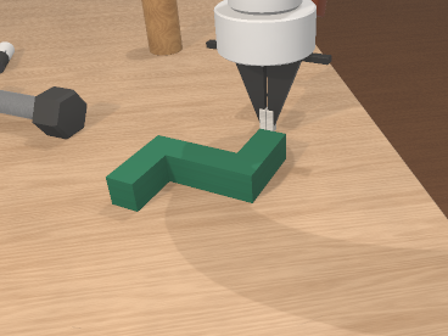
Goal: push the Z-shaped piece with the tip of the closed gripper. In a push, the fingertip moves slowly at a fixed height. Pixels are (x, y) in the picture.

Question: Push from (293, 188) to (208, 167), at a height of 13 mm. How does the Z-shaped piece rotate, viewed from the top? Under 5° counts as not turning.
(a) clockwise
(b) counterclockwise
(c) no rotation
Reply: c
